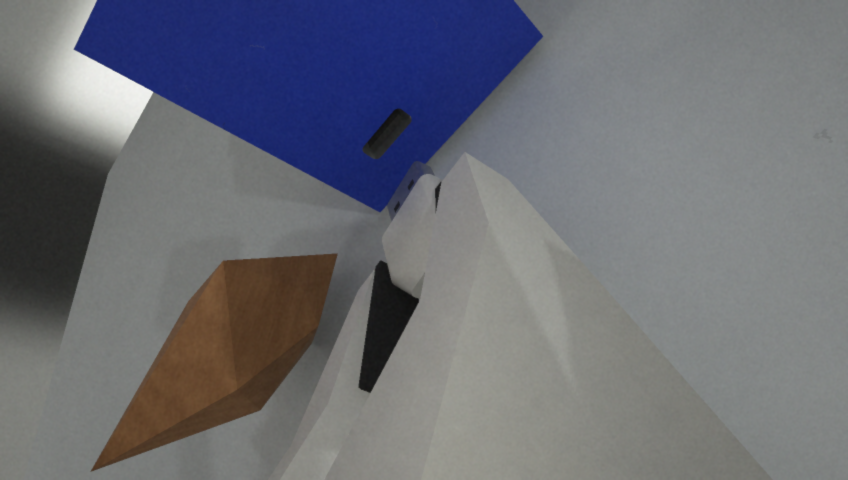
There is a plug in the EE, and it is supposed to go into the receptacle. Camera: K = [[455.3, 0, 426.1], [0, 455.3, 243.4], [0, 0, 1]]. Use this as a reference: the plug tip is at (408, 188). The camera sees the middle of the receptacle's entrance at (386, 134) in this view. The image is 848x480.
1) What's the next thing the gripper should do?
Tilt the plug's back end 9° farther from the camera, pivoting on its tip. Turn it 10° clockwise, as seen from its back end. Shift the plug 5.9 mm closer to the camera. Then guide it straight in.
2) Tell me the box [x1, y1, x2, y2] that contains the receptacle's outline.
[362, 108, 411, 159]
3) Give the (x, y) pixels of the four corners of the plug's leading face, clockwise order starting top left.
(414, 158), (433, 167), (403, 215), (384, 207)
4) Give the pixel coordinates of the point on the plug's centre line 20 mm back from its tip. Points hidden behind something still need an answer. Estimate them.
(428, 237)
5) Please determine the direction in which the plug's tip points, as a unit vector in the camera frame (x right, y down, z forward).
[-0.21, -0.57, 0.79]
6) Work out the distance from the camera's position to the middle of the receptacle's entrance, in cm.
11.2 cm
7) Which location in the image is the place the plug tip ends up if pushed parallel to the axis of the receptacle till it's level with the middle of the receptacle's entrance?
(394, 154)
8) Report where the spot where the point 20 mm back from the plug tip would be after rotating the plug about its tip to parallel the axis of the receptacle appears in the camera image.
(434, 247)
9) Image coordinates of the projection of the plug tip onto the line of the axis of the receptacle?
(401, 167)
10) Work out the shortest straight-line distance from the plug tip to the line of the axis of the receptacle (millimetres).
5.9 mm
